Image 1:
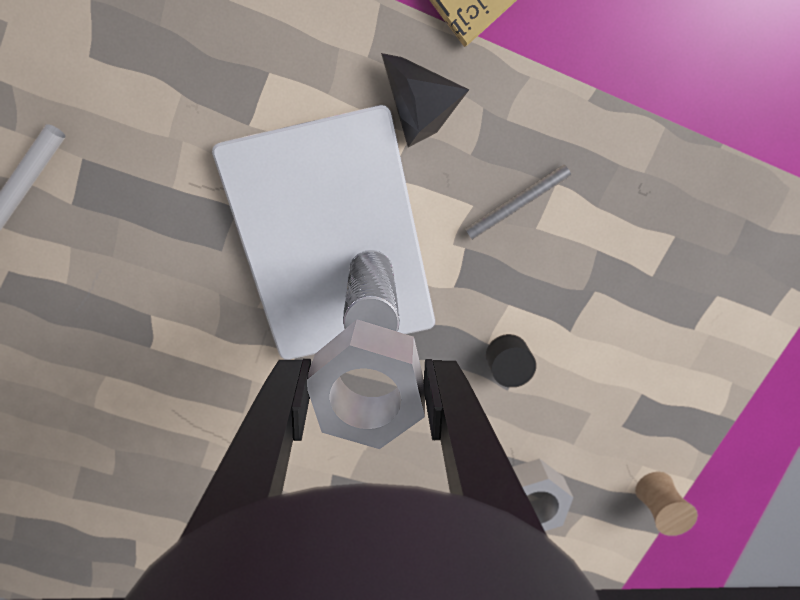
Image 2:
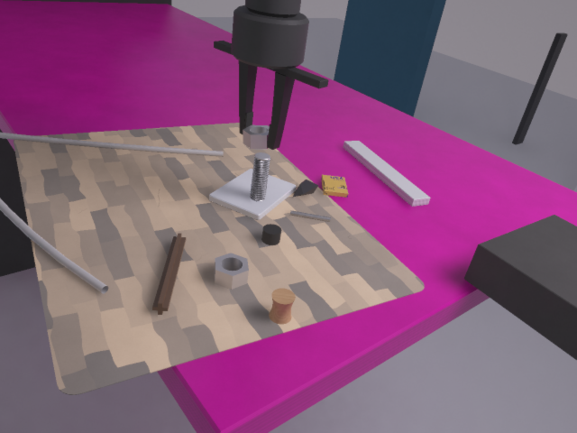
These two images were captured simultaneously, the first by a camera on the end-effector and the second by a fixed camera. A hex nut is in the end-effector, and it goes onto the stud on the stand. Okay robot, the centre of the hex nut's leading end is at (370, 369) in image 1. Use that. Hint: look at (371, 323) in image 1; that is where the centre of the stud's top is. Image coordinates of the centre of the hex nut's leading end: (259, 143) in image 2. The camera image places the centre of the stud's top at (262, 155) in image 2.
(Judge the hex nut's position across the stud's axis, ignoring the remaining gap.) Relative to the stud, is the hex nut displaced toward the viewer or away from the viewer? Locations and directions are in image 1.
Away from the viewer

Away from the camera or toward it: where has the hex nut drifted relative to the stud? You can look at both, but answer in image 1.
Away from it

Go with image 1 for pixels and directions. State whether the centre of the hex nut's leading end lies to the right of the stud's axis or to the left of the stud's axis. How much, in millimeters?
Left, 0.1 mm

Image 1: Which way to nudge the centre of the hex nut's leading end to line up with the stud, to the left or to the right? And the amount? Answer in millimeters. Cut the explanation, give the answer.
Right, 0.1 mm

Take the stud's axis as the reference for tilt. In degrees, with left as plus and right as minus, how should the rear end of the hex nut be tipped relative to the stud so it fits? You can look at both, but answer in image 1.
-6°

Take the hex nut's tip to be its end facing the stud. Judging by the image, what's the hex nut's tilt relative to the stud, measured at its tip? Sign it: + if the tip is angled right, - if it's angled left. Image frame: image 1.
6°

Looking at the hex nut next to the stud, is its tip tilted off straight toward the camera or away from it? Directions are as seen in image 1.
Its tip is tilted off toward the camera.

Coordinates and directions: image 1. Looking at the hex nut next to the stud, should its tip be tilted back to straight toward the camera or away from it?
Its tip should be tilted back away from the camera.
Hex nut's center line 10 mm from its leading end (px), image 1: (366, 391)
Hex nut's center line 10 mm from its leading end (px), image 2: (258, 133)
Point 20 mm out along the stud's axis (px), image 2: (264, 136)
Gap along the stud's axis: 13.9 mm
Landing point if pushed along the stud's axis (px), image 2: (257, 157)
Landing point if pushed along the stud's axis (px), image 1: (371, 345)
